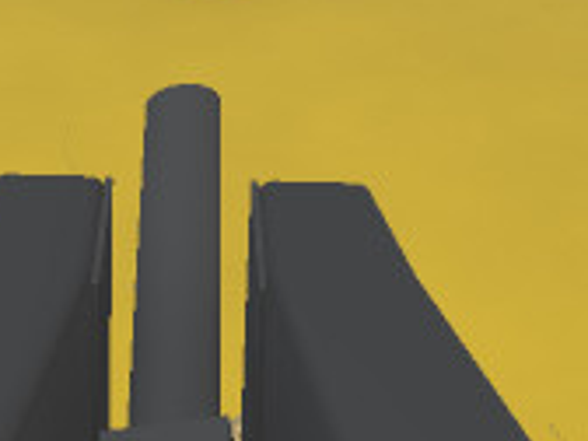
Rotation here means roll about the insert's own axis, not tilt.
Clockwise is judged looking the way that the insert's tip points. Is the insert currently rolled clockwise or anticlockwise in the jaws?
anticlockwise

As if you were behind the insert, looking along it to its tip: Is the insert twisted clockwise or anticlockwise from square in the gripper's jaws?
anticlockwise

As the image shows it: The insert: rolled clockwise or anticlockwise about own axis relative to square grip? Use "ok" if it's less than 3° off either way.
anticlockwise
